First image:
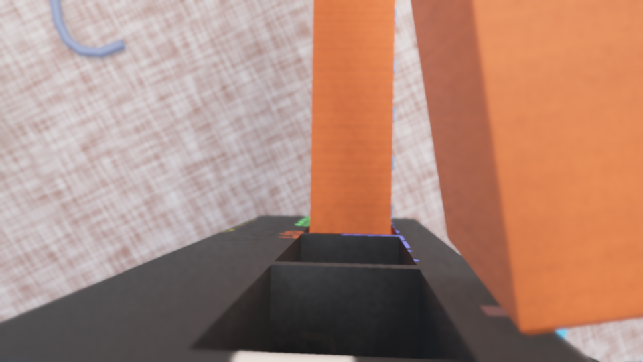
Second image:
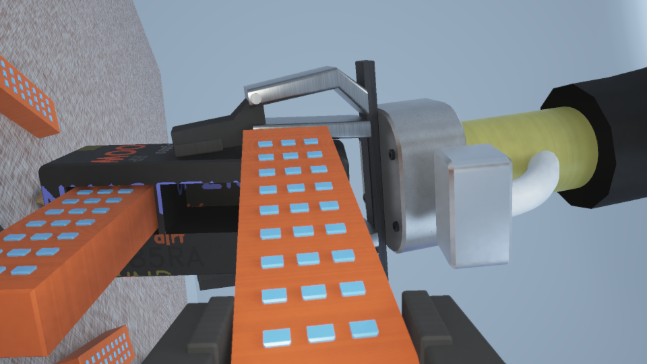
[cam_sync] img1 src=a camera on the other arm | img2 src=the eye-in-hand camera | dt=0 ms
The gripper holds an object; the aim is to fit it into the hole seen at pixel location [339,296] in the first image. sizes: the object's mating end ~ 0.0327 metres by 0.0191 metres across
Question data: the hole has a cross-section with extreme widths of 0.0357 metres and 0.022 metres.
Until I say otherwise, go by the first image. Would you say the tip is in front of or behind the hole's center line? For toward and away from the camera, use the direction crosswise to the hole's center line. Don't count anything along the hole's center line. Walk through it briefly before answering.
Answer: The first image: tip at (558, 264), hole at (339, 296)
The second image: tip at (286, 149), hole at (297, 205)
Let g be the gap along the axis, d the offset away from the first image's camera, and s the offset to the right in the first image
s ≈ 24.0 mm
In the first image it looks 4.2 mm out along the axis: 0.97 g + 0.24 d - 0.05 s = 4.2
In the second image it looks -6.8 mm across the axis (right is positive): -1.0 d + 0.04 s = -6.8
Solving: g = 3.6 mm, d = 7.8 mm
So: behind
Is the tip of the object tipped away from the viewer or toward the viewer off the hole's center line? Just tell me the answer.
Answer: away
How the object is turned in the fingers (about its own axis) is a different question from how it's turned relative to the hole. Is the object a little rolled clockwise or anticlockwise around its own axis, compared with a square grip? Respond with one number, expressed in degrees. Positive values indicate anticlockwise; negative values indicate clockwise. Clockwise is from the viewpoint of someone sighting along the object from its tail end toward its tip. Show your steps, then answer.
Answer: Across its tip, its midline runs from (481, 276) to (637, 252)
Square in the fingers, that would run from (481, 276) to (636, 252)
So it's rolled about 1° clockwise
So: -1
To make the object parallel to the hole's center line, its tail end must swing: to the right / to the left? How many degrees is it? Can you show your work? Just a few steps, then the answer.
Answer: Tip at (558, 264)
20 mm back along its center line: (535, 91)
If it were straight, that would be at (562, 90)
The difference has a component of 31.8 px to the left
At about 9.63 px/mm, that's 31.8 / 9.63 = 3.3 mm
Its tail end leans asin(3.3 / 20) = 9° that way, so its tip points to the right
So: 9 degrees right
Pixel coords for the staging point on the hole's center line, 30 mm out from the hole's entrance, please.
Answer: (343, 27)
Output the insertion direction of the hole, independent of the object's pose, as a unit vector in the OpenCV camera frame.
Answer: [-0.02, 1.00, 0.01]
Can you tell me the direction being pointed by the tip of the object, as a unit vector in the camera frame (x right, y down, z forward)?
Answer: [0.18, 0.98, 0.11]
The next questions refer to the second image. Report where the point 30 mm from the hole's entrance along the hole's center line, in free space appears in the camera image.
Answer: (294, 232)
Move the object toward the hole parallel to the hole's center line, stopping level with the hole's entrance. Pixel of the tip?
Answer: (287, 147)
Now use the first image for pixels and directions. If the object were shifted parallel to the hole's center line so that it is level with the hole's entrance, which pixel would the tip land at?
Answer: (557, 297)
